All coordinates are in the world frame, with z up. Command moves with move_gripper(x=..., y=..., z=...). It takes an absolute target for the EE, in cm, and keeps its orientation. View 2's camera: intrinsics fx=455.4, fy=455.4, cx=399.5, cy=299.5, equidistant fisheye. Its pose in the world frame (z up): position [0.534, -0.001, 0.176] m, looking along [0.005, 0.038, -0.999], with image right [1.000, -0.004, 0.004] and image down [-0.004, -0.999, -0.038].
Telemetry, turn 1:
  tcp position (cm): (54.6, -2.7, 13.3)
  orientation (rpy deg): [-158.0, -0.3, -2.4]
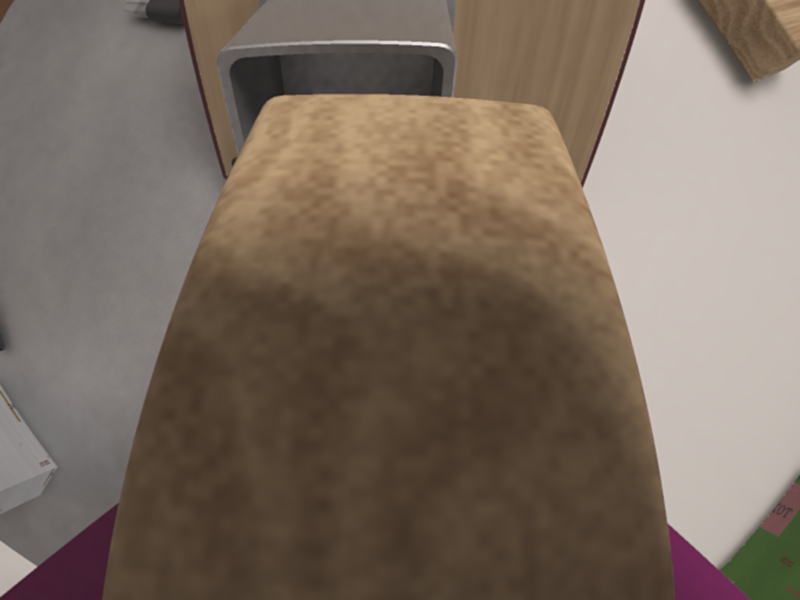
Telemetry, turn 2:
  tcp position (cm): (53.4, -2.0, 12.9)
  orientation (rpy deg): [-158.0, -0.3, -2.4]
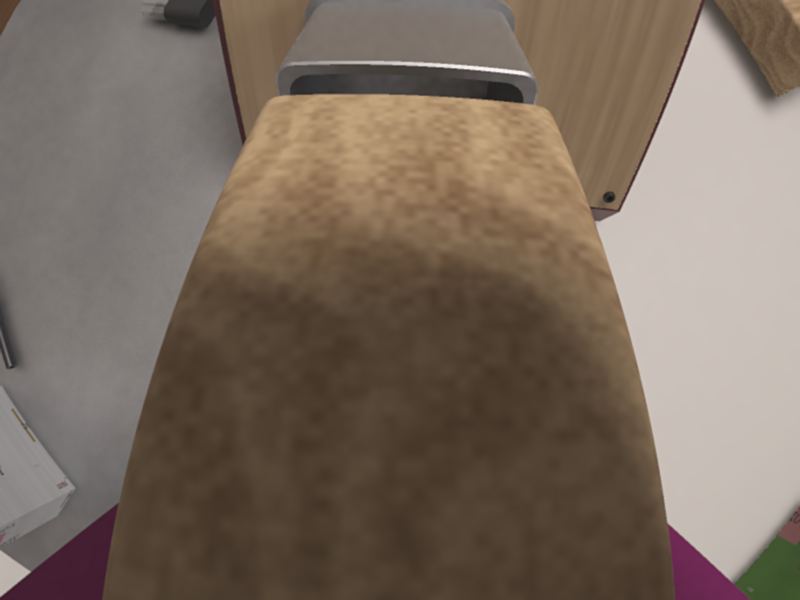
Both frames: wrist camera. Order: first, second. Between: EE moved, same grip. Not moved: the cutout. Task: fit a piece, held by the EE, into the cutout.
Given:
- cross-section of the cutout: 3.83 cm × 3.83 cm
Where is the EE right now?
(53.4, -2.0, 12.9)
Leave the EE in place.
move_gripper(x=53.4, y=-2.0, z=12.9)
